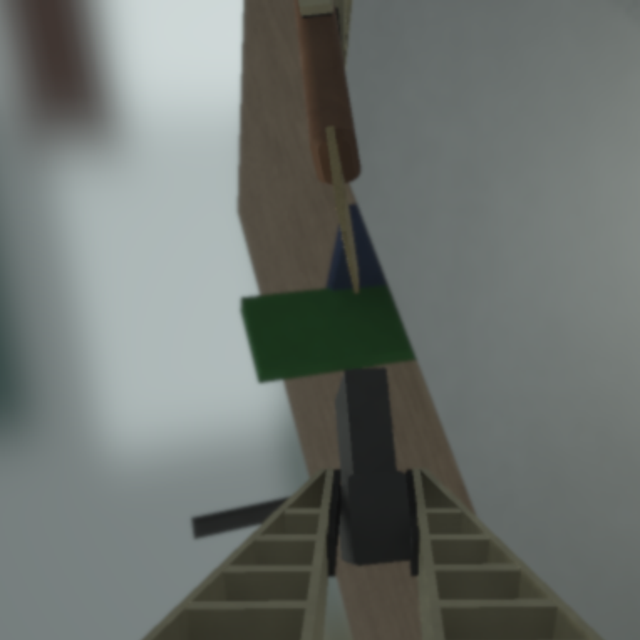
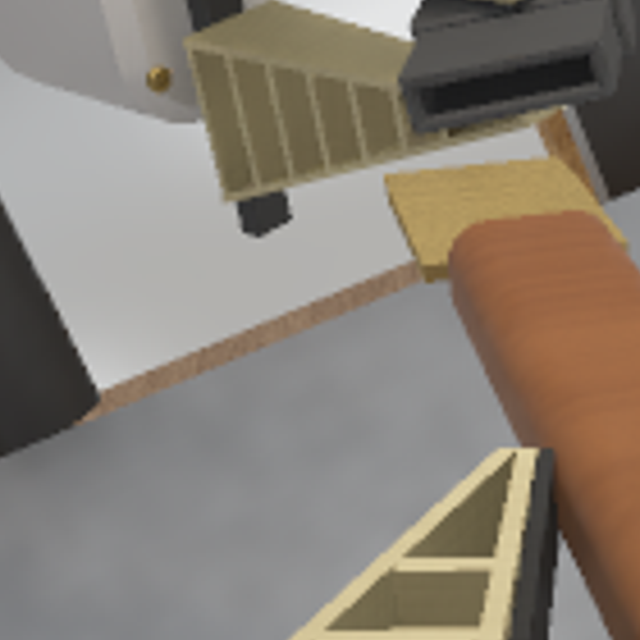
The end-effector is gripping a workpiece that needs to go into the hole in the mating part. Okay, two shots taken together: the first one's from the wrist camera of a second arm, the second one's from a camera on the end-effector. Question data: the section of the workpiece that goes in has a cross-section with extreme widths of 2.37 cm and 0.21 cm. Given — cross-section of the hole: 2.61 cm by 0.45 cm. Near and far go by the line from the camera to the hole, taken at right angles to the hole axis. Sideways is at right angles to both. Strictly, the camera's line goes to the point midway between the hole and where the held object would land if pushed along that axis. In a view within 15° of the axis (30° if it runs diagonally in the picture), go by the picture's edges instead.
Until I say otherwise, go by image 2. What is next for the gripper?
Tilt the workpiece's tail end 15° left and 9° farther from the camera, pivoting on its tip. Roll it 12° counterclockwise, as seen from its tail end. Shift the workpiece 1.3 mm right and 1.5 mm closer to the camera. Then slide it straight in.
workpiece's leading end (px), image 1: (350, 264)
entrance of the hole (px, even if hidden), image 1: (358, 384)
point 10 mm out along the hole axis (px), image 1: (354, 344)
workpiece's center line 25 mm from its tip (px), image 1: (340, 192)
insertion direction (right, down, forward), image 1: [0.10, 0.97, -0.21]
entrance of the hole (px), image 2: (506, 87)
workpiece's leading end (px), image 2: (470, 168)
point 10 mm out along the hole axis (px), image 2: (499, 110)
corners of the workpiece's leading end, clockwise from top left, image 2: (383, 173), (555, 156), (555, 163), (384, 181)
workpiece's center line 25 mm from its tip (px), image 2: (508, 229)
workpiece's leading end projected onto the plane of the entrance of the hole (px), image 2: (495, 94)
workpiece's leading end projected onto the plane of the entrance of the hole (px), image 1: (361, 382)
